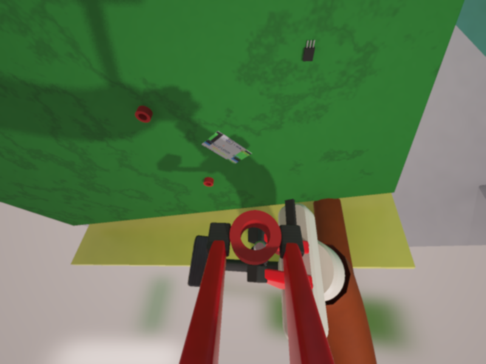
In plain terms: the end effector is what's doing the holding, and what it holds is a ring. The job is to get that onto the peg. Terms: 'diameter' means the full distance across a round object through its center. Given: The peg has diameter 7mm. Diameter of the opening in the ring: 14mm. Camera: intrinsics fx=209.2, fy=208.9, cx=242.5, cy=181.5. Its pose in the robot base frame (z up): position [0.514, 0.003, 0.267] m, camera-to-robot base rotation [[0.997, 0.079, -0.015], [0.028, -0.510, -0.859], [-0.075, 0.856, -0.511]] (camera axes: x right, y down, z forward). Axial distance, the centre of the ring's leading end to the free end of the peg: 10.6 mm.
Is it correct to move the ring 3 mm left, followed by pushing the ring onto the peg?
Not yet. That move goes the wrong way. Tilt the ring's tail end 3 deg left, pivoting on its leading end. Move the ring 3 mm right. Then slide it straight on.

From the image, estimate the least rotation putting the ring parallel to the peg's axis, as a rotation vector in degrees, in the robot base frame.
[0, 0, 3]

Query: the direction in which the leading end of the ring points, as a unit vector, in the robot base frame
[0.02, -1.00, -0.07]

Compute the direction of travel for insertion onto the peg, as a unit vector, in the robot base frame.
[0.08, -0.99, -0.07]

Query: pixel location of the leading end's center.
[254, 240]

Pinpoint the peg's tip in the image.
[259, 247]

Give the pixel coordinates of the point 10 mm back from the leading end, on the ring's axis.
[255, 236]

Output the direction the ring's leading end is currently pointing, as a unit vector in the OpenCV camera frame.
[0.00, 0.45, 0.89]

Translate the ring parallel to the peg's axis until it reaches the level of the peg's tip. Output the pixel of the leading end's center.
[254, 244]

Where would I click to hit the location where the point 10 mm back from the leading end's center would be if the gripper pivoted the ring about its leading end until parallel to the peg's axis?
[253, 236]
